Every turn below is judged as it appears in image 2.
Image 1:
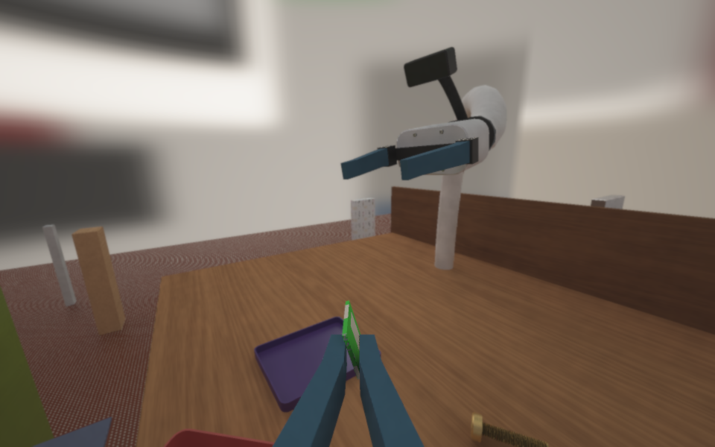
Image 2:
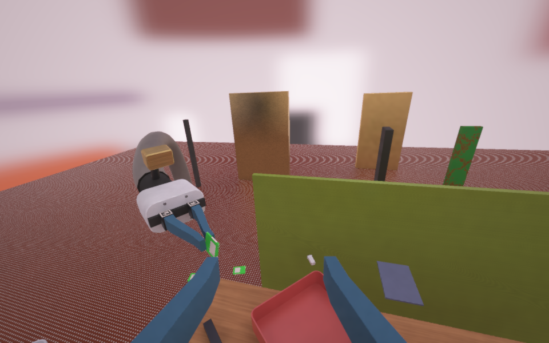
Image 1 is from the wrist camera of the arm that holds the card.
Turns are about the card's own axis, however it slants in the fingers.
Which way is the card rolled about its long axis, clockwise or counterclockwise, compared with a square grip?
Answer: Clockwise
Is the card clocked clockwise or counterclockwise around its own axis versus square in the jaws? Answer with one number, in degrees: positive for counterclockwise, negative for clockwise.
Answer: -16
